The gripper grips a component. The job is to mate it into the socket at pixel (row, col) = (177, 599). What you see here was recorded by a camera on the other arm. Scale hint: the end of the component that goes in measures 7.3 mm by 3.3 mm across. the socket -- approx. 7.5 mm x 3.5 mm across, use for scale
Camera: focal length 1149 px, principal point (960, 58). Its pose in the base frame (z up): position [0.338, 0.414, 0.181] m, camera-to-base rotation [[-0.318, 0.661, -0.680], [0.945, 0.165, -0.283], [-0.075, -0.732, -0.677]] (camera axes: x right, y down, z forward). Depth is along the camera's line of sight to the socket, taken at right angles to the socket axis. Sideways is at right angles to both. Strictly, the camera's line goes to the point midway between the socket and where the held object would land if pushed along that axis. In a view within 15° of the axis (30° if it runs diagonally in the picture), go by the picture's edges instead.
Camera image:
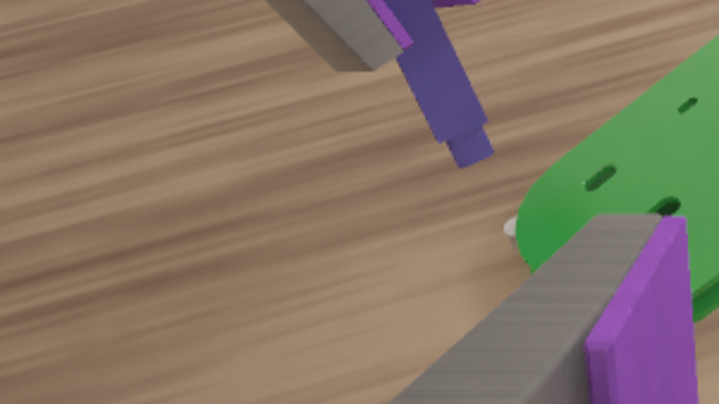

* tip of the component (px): (476, 160)
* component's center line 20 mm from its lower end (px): (432, 69)
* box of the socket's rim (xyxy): [583, 164, 615, 189]
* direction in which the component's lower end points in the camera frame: [0.30, 0.90, 0.30]
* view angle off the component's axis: 77°
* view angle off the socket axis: 46°
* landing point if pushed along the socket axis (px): (495, 194)

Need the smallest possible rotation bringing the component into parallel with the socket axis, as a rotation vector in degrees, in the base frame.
[-21, 18, 0]

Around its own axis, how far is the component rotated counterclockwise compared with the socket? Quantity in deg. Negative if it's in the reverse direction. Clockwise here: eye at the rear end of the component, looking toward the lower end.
-16

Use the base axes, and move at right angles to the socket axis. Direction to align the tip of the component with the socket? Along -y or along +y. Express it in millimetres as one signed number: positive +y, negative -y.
18.9

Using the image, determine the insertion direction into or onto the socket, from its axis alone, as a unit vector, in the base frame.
[0.00, 0.00, -1.00]

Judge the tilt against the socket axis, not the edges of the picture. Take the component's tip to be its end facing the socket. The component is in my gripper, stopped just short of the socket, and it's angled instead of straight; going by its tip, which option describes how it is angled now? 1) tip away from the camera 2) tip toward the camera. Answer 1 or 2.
2

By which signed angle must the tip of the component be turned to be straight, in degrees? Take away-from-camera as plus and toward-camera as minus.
+27°
